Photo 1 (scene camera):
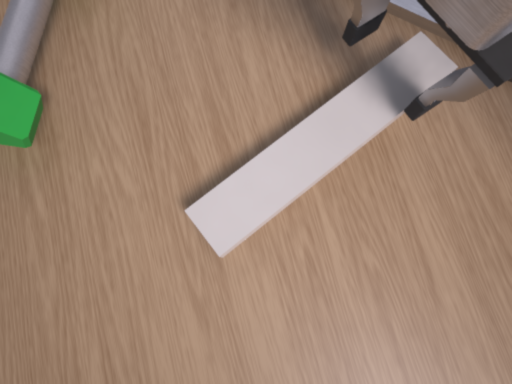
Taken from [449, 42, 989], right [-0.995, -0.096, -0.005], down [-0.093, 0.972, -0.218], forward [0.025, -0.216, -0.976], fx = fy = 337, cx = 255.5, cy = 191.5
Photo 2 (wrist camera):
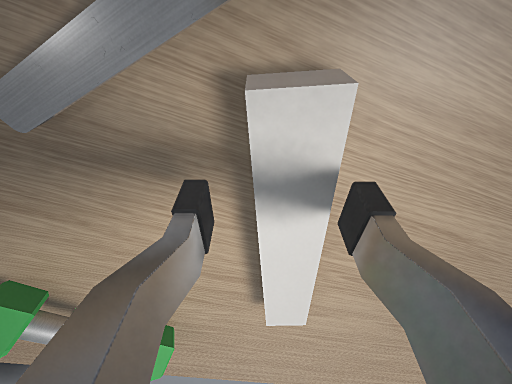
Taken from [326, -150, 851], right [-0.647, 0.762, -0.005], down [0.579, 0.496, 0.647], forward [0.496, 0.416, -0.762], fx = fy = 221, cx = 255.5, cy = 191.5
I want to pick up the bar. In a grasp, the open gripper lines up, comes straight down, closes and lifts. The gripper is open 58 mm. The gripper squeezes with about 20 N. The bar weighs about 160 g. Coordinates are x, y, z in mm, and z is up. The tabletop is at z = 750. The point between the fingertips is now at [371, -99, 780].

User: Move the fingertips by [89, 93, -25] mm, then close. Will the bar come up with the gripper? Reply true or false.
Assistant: true

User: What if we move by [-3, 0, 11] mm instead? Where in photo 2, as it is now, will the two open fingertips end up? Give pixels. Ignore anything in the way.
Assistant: [211, 218] and [358, 219]

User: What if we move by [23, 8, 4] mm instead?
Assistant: [199, 242] and [317, 243]

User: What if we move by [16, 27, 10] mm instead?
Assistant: [237, 261] and [355, 263]

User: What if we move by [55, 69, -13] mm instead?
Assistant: [252, 277] and [331, 277]

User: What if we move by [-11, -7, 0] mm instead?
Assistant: [211, 179] and [355, 181]

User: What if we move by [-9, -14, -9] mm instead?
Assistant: [200, 160] and [336, 161]
